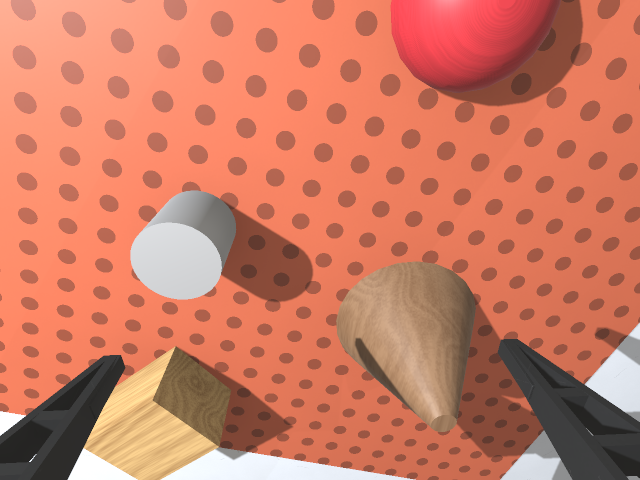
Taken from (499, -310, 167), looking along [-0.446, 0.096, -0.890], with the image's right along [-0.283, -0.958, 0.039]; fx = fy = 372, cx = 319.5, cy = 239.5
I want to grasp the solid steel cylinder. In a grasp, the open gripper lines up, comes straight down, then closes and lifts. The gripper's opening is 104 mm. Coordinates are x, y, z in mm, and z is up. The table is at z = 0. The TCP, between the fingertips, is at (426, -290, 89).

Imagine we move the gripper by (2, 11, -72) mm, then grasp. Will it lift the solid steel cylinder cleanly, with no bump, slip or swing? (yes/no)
no

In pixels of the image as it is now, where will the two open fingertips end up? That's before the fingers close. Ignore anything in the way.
(168, 242) and (400, 235)

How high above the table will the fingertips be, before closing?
17 mm
